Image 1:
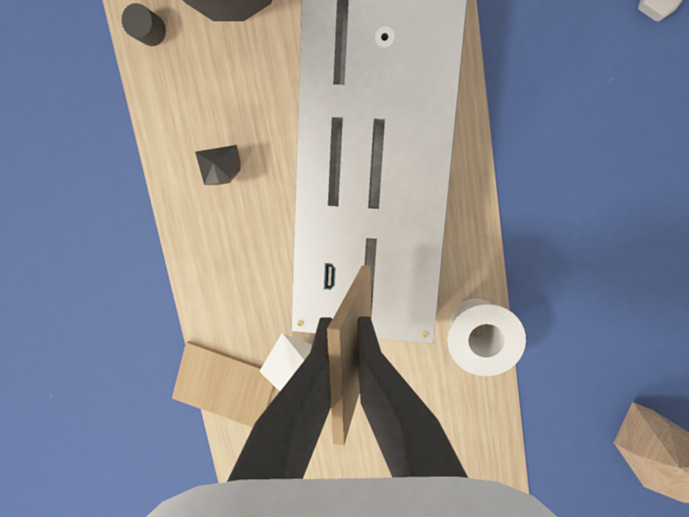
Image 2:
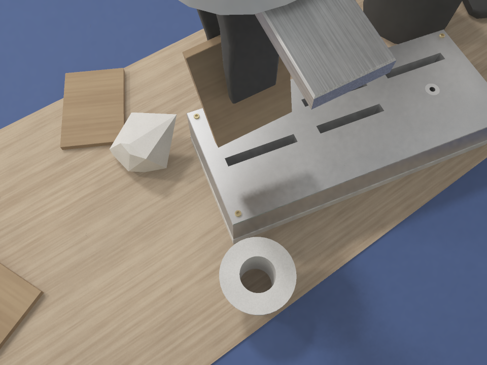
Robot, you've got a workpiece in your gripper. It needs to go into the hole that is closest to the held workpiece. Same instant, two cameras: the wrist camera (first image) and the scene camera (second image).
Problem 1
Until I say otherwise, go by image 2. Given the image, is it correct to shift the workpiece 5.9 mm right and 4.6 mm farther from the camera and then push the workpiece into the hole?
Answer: Not yet. Tilt the workpiece's tail end 9° right, pivoting on its leading end. Twist it 4° clockwise, as seen from its tail end. Then make that move, and guide it straight in.
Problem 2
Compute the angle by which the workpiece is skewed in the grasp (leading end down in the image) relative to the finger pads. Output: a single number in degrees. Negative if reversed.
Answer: 12
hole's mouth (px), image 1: (368, 279)
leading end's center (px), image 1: (367, 309)
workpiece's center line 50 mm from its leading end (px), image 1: (347, 360)
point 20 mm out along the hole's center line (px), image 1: (366, 288)
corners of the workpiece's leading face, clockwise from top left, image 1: (361, 265), (370, 265), (371, 350), (363, 350)
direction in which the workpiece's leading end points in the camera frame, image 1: [0.21, -0.29, 0.94]
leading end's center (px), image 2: (253, 127)
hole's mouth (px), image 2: (261, 149)
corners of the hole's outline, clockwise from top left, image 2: (224, 158), (293, 134), (297, 141), (228, 166)
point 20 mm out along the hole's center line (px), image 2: (263, 133)
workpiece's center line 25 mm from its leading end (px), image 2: (248, 99)
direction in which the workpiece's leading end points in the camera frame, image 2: [0.13, 0.46, 0.88]
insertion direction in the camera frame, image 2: [-0.01, 0.43, 0.91]
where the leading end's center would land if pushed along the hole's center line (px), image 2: (251, 155)
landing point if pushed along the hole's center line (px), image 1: (370, 292)
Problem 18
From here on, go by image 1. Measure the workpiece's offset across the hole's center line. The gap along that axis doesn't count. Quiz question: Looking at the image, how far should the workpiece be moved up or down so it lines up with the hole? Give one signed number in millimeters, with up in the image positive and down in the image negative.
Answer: +7.4 mm
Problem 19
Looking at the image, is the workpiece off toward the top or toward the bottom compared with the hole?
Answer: It's off toward the bottom of the image.
